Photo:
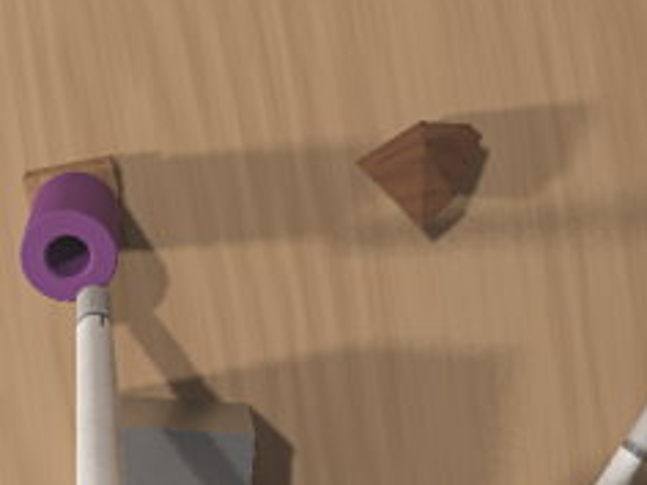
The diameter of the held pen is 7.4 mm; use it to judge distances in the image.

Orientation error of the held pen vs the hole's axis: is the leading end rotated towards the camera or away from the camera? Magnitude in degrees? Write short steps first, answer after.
If it were straight, the held pen would be seen about 23° from end-on
It's seen about 22° from end-on
Its tail end leans 23 - 22 = 1° towards the camera, so its leading end points away from the camera
So: 1° away

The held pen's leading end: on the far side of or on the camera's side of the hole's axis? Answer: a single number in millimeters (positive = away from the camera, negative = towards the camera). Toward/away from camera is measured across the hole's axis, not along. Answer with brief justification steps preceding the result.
Leading end at [93, 300], hole at [68, 257]
Gap along the axis ≈ 0.3 mm
Pushed straight in, it lands at [93, 299]
Its miss has a component of 38.5 px away from the camera
Scale that way ≈ 4.43 px/mm
Offset = 38.5 / 4.43 = 8.7 mm
So: 8.7

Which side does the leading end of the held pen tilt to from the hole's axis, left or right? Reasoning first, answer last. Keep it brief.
Leading end at [93, 300]
50 mm back along its center line: [98, 410]
If it were straight, that would be at [82, 413]
The difference has a component of 14.9 px right
At about 5.9 px/mm, that's 14.9 / 5.9 = 2.5 mm
Its tail end leans asin(2.5 / 50) = 3° that way, so its leading end points left
So: Left

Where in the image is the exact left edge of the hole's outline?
[46, 254]

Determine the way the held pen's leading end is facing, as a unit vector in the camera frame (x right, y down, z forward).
[-0.05, -0.35, 0.93]
